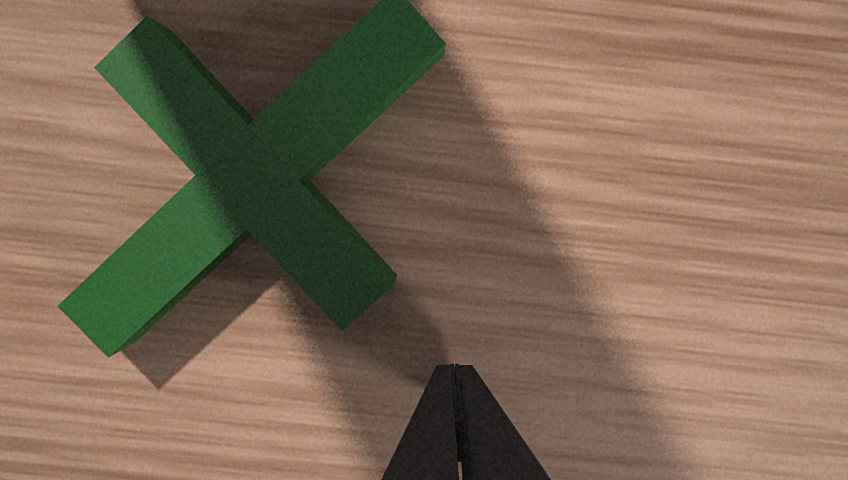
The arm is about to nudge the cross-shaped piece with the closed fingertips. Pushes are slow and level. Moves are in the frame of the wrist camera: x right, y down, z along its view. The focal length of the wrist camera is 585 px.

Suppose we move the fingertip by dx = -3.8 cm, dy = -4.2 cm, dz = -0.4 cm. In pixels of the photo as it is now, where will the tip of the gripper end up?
(327, 244)

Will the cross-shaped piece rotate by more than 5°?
No
